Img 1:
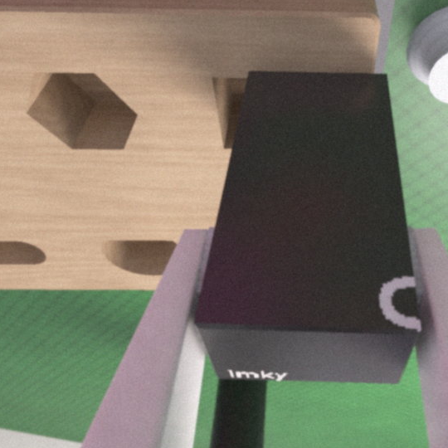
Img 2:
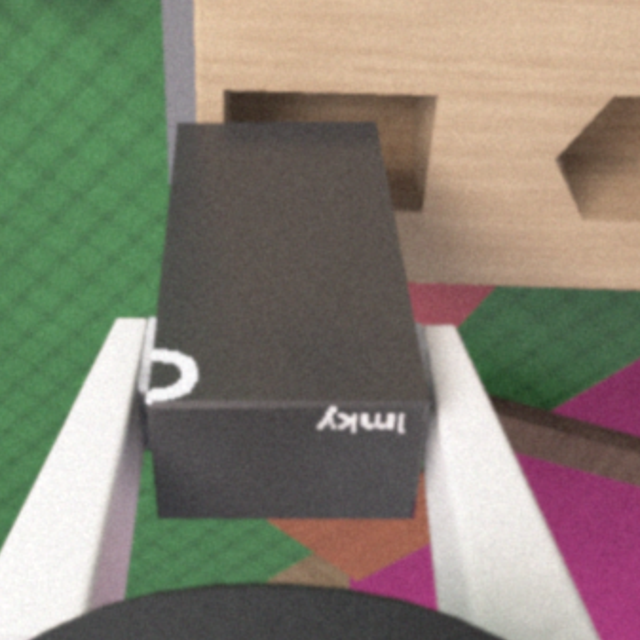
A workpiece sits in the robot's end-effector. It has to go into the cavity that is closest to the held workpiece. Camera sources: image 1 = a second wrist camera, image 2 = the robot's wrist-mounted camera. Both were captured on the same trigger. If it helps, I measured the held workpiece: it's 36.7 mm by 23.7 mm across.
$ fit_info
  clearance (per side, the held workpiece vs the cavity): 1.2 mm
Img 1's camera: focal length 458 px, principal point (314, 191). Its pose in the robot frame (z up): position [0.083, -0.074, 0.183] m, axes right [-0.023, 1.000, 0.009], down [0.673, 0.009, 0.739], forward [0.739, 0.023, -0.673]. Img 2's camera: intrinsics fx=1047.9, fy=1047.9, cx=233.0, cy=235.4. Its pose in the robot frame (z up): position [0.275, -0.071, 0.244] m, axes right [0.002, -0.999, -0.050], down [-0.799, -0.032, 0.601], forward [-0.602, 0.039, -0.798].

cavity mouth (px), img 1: (284, 116)
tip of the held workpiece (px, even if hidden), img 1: (317, 106)
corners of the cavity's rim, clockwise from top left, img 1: (211, 77), (355, 79), (347, 150), (223, 148)
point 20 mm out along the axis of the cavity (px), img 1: (282, 164)
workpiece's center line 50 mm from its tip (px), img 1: (311, 252)
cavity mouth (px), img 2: (326, 152)
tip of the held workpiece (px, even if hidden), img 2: (275, 174)
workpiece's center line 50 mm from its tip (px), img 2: (282, 351)
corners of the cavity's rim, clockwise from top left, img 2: (223, 89), (438, 95), (422, 211), (223, 205)
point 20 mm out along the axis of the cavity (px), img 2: (328, 214)
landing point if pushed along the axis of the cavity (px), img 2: (276, 171)
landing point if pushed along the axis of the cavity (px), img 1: (317, 104)

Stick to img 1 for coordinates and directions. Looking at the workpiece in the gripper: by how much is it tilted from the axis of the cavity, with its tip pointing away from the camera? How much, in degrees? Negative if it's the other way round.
-1

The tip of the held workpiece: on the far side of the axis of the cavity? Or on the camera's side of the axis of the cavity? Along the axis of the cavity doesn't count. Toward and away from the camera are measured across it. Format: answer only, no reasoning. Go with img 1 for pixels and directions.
camera's side

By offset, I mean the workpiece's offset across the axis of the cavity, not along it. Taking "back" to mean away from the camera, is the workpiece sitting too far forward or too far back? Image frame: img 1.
too far forward

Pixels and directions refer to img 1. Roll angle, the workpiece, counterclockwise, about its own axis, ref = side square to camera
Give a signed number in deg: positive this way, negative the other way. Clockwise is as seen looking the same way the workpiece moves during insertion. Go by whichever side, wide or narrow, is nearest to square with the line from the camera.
1

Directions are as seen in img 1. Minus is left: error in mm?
9 mm

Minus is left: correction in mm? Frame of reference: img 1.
-9 mm

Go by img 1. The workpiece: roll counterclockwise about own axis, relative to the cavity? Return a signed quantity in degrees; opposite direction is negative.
1
